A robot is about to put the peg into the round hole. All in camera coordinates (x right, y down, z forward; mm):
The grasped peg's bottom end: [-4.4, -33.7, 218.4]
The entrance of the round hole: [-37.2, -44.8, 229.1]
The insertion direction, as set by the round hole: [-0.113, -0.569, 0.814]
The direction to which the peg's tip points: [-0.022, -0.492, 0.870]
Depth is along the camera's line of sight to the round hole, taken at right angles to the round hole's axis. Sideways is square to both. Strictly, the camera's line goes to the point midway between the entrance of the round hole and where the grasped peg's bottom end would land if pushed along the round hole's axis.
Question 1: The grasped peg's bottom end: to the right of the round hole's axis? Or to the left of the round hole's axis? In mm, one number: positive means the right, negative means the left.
30.9
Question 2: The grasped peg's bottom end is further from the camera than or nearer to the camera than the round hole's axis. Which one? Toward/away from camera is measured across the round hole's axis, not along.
Further
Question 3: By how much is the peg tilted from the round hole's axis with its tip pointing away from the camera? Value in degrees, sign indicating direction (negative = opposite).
6
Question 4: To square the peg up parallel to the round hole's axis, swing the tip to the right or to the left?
Left
